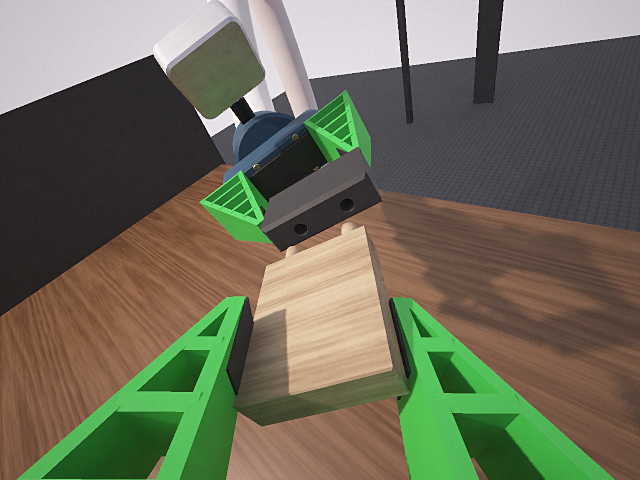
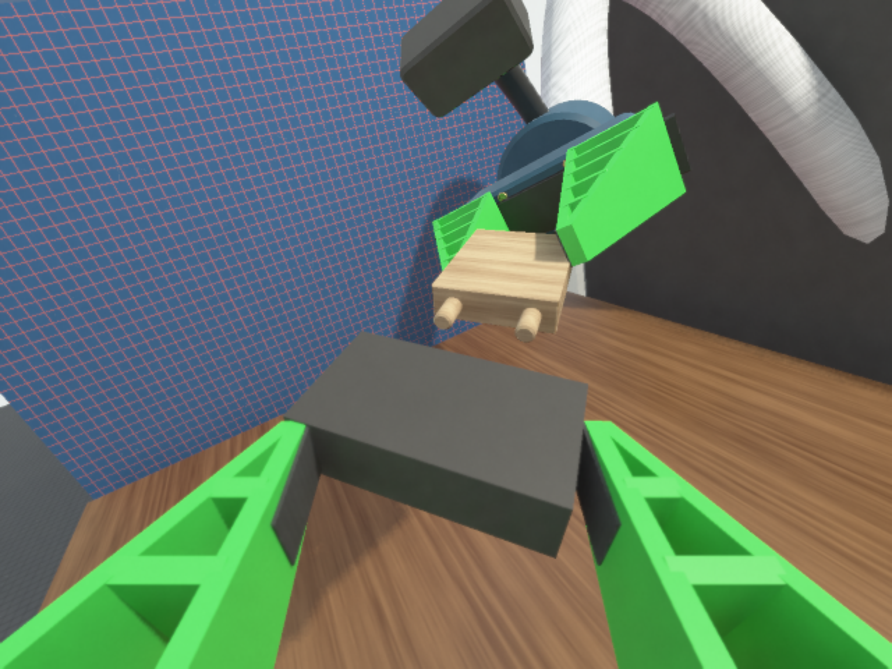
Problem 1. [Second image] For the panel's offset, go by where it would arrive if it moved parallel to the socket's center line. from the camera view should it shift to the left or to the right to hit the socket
to the right

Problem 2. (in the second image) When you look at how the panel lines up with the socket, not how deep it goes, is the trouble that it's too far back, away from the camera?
No

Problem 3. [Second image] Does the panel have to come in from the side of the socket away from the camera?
No

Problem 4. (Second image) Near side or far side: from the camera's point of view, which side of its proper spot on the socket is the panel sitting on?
Near side
